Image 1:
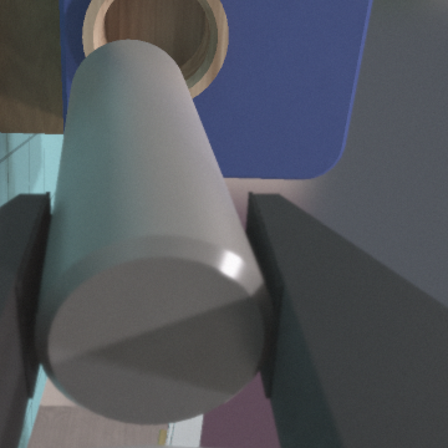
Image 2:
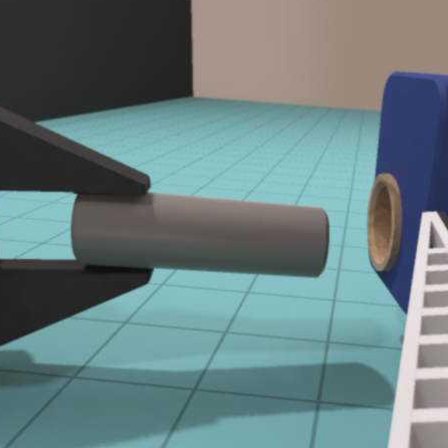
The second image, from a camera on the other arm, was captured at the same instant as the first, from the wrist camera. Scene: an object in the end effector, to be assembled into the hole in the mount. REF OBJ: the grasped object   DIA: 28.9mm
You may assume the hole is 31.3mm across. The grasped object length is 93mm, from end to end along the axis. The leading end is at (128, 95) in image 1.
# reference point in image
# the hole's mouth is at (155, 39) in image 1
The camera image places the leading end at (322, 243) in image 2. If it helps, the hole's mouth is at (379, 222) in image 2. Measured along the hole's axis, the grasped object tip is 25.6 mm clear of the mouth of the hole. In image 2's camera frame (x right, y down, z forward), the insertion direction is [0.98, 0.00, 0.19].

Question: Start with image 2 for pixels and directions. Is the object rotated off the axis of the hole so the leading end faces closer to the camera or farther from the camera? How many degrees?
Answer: farther, 1°
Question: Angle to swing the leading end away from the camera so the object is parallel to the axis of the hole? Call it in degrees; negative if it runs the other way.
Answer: -1
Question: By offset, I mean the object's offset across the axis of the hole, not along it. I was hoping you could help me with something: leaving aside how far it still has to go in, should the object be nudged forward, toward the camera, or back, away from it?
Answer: back
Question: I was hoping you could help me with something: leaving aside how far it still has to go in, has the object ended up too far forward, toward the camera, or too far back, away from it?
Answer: forward
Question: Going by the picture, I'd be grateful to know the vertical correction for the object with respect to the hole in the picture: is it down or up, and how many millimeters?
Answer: Up, 9 mm
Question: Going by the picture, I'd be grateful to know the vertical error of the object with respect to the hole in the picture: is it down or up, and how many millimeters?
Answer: Down, 9 mm
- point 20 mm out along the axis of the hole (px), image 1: (156, 58)
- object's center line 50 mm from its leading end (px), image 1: (138, 184)
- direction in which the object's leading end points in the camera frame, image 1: [-0.07, -0.45, 0.89]
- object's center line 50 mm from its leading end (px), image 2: (197, 233)
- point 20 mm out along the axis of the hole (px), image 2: (333, 221)
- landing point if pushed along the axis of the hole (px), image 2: (382, 243)
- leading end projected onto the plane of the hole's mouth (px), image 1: (131, 66)
